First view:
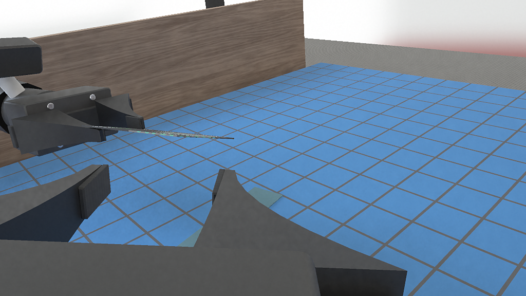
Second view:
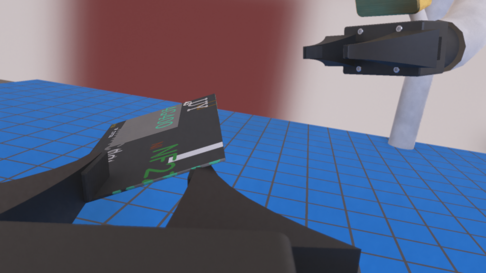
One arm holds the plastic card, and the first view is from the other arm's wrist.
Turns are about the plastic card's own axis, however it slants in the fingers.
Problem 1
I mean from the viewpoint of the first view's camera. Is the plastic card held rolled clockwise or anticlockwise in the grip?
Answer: clockwise
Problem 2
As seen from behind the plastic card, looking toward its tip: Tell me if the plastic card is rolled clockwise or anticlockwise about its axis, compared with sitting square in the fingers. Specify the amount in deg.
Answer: anticlockwise, 18°
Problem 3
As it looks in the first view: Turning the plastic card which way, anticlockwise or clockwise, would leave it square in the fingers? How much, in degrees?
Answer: anticlockwise, 18°
